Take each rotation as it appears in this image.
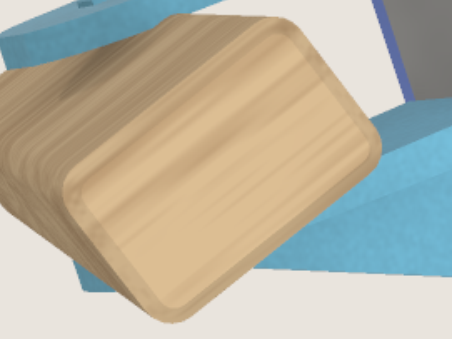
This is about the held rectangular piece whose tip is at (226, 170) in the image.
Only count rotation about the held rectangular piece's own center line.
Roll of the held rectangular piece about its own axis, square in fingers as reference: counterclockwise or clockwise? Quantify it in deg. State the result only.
19° counterclockwise

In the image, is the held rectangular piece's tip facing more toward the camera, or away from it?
Toward
